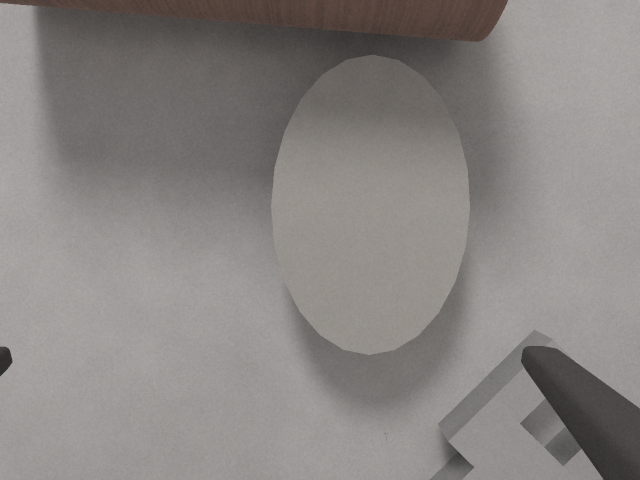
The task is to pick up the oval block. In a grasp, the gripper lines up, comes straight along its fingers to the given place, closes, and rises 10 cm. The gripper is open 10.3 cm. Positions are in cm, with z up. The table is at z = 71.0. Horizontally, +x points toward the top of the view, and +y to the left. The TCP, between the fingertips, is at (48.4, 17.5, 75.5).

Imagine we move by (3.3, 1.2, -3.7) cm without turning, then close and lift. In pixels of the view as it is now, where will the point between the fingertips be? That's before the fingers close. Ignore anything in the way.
(239, 197)

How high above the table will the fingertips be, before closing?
0.8 cm

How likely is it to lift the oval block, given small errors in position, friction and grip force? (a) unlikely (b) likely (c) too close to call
a
